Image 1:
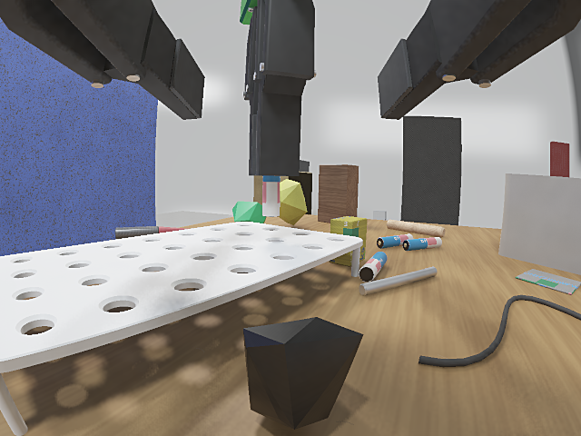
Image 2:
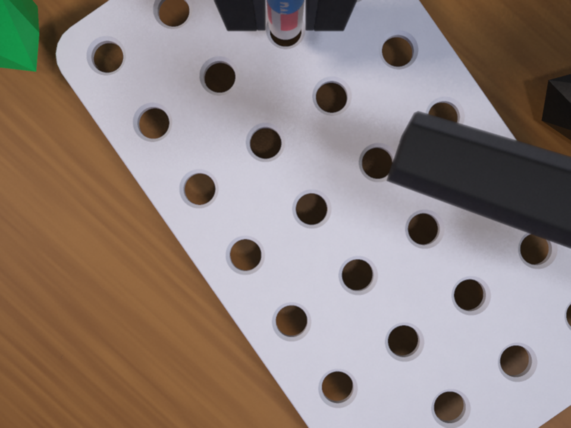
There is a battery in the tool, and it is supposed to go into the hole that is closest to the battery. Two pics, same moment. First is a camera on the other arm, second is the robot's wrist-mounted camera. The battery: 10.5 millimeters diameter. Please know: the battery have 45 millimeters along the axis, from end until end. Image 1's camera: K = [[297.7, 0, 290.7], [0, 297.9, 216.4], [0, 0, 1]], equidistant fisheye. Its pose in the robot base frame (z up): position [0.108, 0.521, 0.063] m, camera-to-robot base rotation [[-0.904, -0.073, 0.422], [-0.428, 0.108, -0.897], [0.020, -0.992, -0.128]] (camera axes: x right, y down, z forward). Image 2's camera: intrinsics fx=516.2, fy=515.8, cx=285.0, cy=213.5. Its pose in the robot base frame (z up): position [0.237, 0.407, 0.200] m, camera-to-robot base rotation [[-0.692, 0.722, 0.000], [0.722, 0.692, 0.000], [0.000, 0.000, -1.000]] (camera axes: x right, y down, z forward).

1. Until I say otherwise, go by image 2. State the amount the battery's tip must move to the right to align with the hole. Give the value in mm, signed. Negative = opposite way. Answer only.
0.1
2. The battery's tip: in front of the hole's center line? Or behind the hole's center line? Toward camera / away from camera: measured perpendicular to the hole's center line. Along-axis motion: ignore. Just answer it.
in front
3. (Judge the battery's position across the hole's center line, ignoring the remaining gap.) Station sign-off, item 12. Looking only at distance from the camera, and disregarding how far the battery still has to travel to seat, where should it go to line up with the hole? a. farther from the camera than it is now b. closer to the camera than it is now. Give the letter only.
a
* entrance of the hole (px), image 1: (275, 239)
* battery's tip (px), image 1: (270, 215)
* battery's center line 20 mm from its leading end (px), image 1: (271, 182)
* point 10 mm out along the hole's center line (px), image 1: (276, 223)
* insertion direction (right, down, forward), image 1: [-0.02, 0.99, 0.13]
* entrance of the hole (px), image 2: (285, 29)
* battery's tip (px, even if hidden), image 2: (285, 23)
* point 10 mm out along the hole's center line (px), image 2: (285, 18)
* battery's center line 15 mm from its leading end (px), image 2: (285, 3)
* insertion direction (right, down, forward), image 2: [0.00, 0.00, 1.00]
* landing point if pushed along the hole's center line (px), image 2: (285, 39)
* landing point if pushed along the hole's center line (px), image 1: (270, 239)
